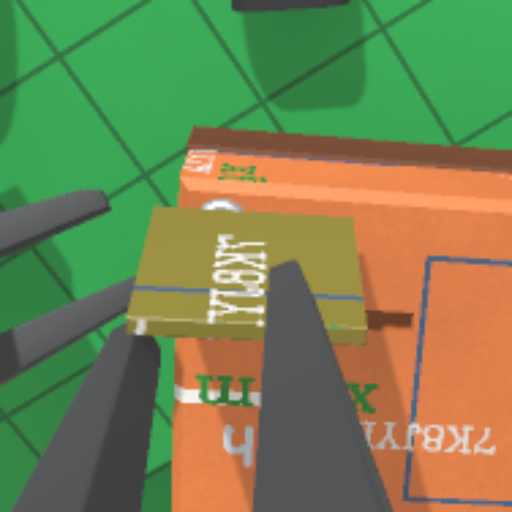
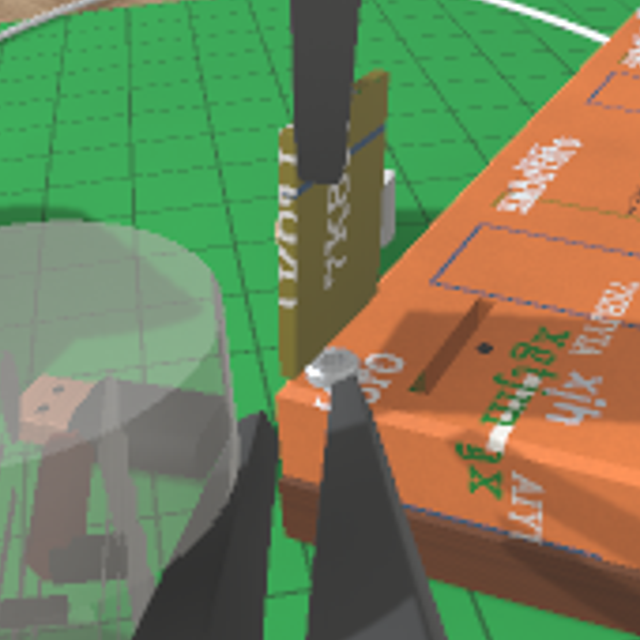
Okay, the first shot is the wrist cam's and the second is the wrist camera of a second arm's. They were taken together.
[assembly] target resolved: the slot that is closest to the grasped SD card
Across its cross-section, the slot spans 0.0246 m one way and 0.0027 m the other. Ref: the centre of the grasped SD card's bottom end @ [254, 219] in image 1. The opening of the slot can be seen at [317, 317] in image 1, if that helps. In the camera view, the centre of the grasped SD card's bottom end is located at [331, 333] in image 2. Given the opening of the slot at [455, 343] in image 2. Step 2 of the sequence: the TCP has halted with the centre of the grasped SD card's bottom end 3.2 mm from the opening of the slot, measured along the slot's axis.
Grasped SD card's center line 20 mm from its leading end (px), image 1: [250, 284]
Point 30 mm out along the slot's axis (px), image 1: [314, 421]
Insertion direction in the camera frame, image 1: [-0.09, -0.37, 0.92]
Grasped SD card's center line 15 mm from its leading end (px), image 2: [333, 228]
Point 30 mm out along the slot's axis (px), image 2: [458, 131]
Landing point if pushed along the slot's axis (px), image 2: [332, 354]
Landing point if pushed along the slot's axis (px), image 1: [255, 211]
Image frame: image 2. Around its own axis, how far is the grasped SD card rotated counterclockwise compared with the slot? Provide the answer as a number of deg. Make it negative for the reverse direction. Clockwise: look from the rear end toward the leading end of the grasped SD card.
0
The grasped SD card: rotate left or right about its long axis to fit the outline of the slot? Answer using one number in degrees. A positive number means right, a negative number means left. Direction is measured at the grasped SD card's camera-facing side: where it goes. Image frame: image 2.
0
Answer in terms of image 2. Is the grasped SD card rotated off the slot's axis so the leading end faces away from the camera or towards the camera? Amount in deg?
1° towards
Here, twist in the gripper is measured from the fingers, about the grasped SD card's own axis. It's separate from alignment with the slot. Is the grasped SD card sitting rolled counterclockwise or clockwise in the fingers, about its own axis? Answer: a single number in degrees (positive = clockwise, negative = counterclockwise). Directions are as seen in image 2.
26
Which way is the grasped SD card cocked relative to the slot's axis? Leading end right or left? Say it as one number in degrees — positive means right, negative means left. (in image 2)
-3
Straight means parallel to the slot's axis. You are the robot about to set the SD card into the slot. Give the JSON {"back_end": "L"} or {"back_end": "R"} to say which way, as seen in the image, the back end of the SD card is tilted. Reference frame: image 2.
{"back_end": "R"}
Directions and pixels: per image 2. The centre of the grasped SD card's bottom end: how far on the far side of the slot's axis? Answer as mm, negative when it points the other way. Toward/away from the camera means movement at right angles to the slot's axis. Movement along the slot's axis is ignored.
-2
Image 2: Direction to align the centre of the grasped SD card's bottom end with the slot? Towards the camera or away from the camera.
Away
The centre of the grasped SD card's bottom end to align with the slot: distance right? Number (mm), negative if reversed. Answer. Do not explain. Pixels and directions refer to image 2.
16
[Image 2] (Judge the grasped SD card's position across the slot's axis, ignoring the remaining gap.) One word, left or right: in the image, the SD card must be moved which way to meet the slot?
right
